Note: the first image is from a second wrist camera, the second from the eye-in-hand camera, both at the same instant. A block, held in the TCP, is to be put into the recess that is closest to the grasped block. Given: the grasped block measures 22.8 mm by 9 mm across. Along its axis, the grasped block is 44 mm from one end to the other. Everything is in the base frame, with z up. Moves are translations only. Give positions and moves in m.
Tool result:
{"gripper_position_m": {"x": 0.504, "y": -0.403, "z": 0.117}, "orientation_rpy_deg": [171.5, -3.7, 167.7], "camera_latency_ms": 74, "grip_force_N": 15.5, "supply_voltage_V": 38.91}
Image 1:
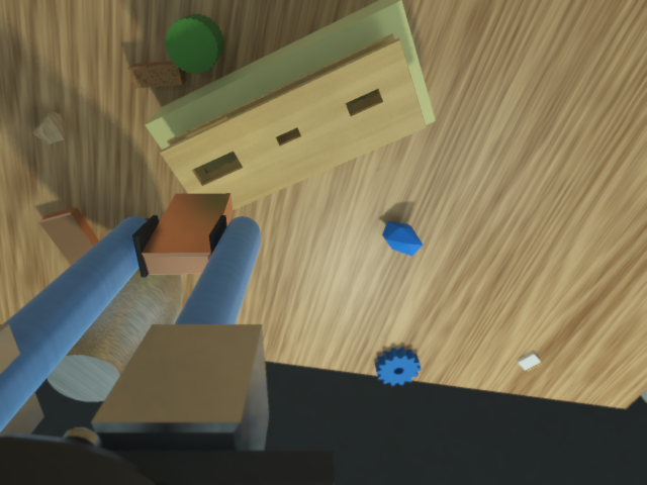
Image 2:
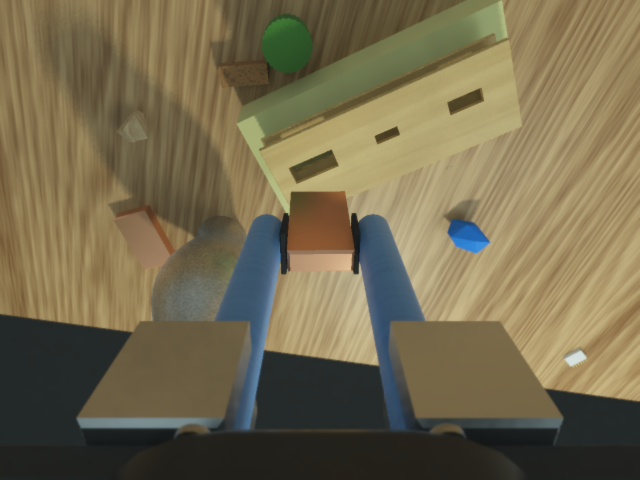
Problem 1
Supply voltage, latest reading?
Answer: 38.91 V
